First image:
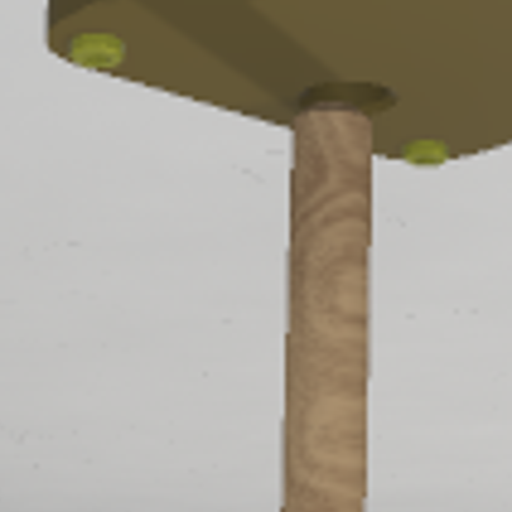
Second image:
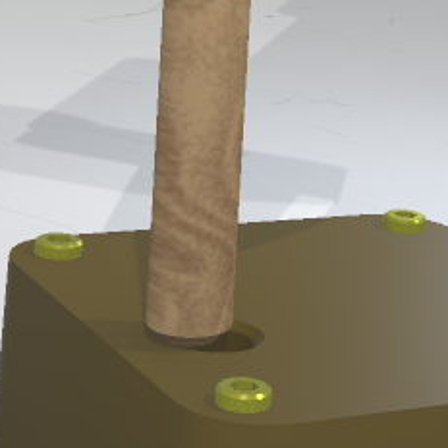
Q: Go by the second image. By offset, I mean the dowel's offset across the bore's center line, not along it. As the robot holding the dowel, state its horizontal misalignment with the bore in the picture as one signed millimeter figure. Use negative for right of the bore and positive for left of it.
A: +2.1 mm
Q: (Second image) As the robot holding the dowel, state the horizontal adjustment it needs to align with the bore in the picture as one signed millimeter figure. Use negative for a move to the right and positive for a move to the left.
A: -2.1 mm
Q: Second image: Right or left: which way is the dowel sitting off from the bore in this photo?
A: left
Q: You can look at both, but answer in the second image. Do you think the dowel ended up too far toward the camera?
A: Yes
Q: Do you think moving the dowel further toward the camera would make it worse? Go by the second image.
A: Yes
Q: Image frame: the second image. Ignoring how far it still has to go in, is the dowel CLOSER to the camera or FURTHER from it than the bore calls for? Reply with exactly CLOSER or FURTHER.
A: CLOSER
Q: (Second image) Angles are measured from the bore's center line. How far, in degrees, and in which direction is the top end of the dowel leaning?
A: 2° to the left
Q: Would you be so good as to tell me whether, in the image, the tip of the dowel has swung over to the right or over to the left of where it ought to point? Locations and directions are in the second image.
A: It has swung 2° over to the right.
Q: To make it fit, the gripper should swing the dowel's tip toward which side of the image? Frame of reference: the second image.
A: Left
